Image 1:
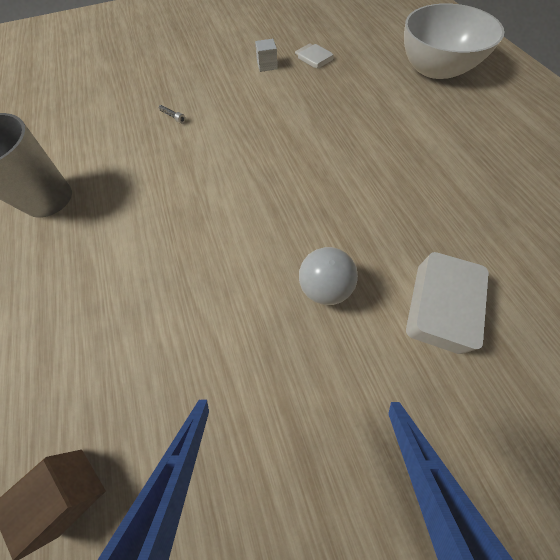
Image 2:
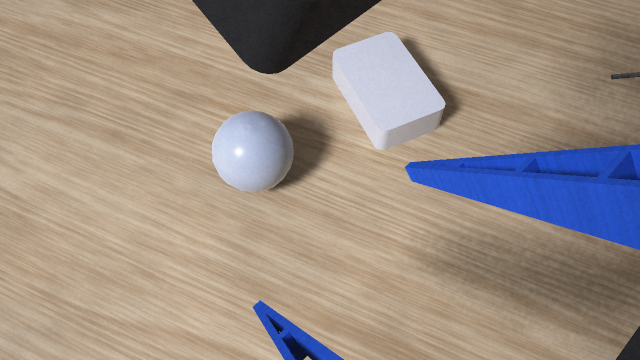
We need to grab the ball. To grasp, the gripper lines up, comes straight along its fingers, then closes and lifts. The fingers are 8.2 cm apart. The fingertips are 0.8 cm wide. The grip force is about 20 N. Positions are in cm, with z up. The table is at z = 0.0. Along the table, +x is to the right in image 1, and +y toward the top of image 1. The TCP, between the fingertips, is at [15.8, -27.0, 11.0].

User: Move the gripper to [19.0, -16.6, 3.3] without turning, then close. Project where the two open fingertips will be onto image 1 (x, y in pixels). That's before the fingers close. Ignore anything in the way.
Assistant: [281, 273] and [377, 273]

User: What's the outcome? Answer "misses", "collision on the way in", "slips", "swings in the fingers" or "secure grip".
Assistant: secure grip
